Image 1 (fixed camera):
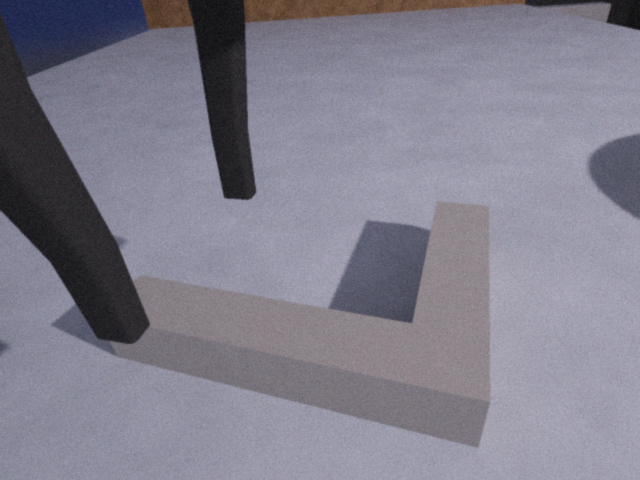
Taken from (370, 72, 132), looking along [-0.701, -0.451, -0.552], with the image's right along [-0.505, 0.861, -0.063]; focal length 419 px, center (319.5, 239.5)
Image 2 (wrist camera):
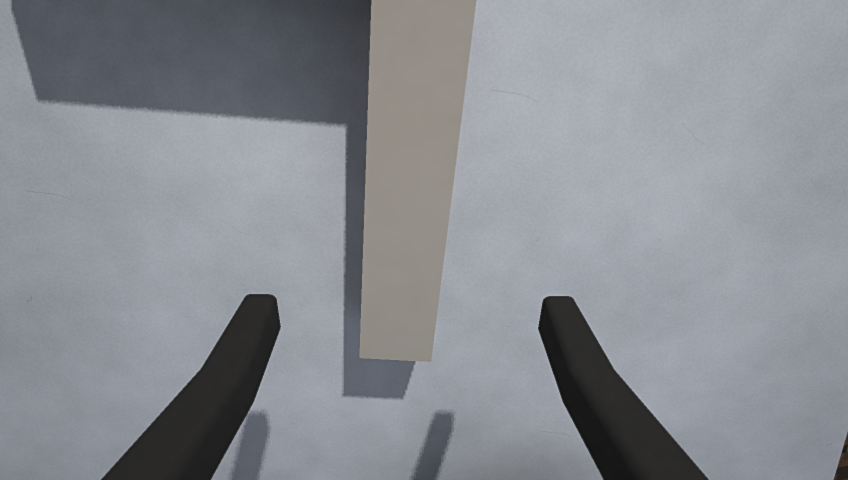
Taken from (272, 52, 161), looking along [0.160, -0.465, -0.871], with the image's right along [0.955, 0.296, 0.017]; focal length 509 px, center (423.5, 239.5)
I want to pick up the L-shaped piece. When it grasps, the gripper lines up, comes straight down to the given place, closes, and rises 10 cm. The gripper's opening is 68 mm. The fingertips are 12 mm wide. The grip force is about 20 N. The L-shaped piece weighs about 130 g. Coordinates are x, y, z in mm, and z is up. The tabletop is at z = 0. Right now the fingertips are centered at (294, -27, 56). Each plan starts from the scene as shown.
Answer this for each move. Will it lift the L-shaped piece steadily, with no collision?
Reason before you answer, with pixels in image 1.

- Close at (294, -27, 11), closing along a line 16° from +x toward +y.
Open fingertips: (175, 418) and (253, 286)
Their height above the table: 11 mm
Way in: clear.
The fingers overlap it by 13 mm from their tips.
Width at the pads: 25 mm
Once gripped, the pads press on it head-on.
Weight: about 130 g
Center of mass: (357, 316), 54 mm horizontally from the middle of where it's gripped
The pads can hold that.
Answer: Yes

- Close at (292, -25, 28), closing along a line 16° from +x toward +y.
Open fingertips: (170, 382) and (253, 254)
Their height above the table: 28 mm
Way in: clear.
Between the pads: nothing. They close 4 mm short of it.
Answer: No
